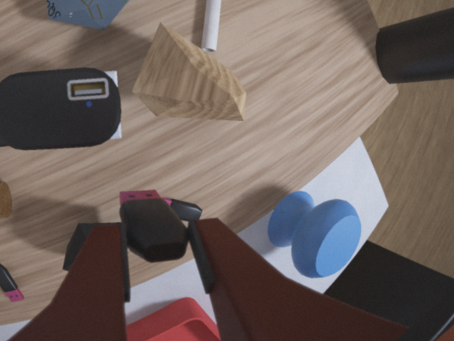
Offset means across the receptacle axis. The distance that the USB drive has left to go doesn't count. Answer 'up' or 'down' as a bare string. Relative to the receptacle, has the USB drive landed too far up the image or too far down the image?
down
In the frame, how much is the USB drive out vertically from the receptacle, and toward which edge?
36 mm, toward the bottom edge
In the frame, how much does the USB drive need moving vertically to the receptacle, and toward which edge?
36 mm, toward the top edge
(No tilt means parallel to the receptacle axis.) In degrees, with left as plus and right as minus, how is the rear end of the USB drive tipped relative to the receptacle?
-2°
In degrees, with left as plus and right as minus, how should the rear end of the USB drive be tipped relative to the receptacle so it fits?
+2°
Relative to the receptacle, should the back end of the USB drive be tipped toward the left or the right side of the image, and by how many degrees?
Toward the left side, 2 degrees
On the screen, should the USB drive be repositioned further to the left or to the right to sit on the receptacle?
It should be repositioned further to the left.
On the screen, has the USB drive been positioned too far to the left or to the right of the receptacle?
It has been positioned too far to the right.
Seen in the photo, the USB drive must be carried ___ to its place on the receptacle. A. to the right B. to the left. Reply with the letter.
B
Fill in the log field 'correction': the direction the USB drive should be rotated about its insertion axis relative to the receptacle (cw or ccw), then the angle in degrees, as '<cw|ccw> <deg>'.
ccw 4
